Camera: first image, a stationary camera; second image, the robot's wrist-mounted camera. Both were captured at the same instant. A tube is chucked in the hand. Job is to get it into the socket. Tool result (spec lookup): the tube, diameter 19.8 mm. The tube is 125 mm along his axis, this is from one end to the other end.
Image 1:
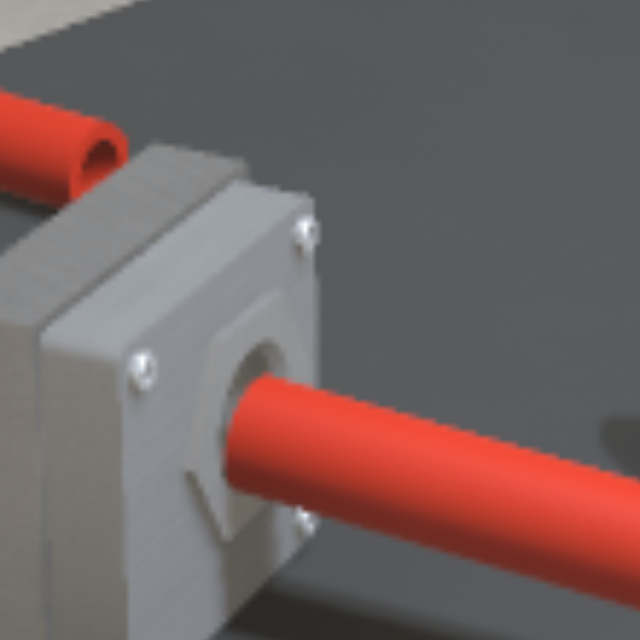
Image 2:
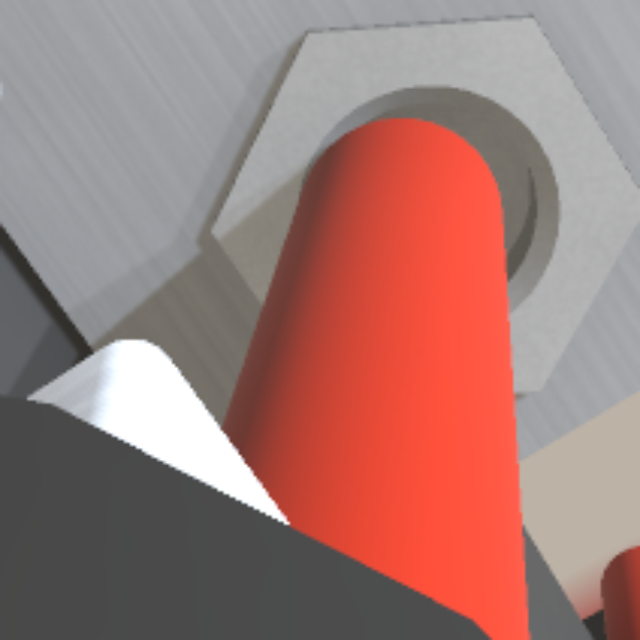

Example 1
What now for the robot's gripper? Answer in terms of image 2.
Swing the tube's tail end 3 degrees right, pivoting on its tip. Shift the tube 2.7 mm right. Then push it straight in.
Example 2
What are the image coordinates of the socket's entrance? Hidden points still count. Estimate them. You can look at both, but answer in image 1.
x=254, y=416
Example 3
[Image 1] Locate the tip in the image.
x=254, y=433
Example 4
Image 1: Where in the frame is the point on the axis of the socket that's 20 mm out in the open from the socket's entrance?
x=365, y=441
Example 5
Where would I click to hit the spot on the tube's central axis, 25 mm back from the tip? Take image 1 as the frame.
x=391, y=473
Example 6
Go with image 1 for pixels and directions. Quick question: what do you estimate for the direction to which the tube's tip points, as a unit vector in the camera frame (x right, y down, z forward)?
[-0.93, -0.27, 0.26]
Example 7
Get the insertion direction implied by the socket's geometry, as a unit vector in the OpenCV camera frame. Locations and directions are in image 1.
[-0.94, -0.22, 0.25]
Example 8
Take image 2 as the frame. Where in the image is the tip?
x=399, y=220
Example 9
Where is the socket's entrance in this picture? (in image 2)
x=427, y=218
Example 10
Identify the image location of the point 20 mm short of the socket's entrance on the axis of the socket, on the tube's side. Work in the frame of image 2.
x=436, y=274
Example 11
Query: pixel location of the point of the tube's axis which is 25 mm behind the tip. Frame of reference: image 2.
x=390, y=291
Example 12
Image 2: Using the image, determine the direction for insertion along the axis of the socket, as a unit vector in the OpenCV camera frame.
[0.06, -0.38, 0.92]
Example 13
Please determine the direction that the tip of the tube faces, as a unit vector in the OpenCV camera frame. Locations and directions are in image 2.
[0.11, -0.38, 0.92]
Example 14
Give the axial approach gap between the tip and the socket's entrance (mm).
0.7
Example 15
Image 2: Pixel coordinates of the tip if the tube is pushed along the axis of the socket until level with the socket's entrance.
x=399, y=218
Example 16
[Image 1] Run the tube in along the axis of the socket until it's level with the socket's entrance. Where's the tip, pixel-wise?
x=250, y=432
